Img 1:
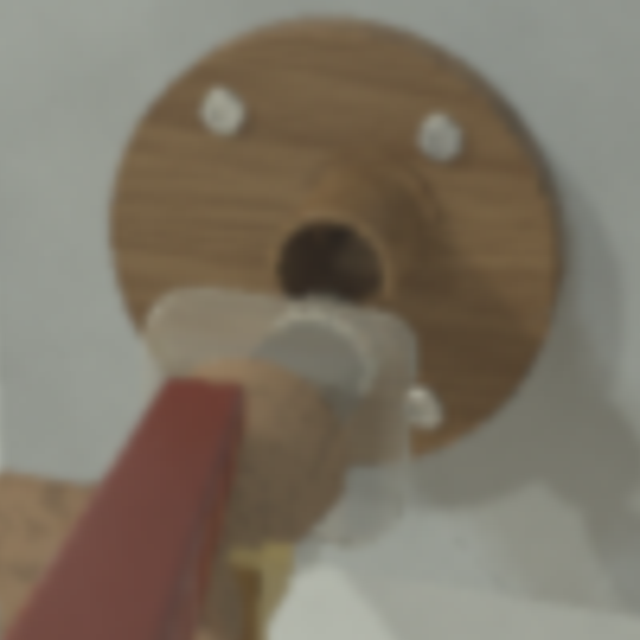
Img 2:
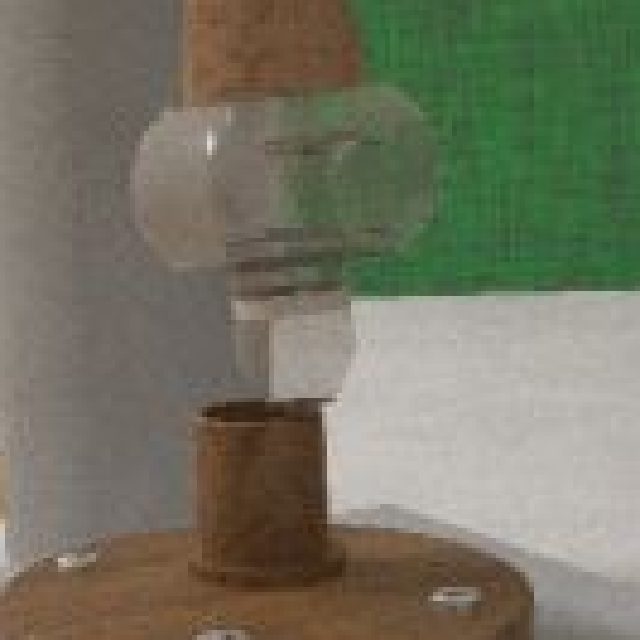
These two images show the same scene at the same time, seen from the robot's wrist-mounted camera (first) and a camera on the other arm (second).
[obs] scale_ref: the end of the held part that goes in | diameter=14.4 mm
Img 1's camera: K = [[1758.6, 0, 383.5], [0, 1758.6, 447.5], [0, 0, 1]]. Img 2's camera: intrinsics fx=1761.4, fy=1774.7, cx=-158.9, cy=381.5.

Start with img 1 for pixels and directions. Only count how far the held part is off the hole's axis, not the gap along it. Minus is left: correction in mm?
-1.6 mm
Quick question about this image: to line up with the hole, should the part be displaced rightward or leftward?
It should be displaced leftward.
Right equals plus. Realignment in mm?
-1.6 mm
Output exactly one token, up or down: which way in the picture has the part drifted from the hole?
down
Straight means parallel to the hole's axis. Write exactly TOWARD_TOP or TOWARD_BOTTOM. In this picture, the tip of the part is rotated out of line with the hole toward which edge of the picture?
TOWARD_BOTTOM
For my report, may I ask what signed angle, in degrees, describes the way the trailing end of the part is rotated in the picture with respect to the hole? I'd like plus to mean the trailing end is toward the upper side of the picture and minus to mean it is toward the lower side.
+3°
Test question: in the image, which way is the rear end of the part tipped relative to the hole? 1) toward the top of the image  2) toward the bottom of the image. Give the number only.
1
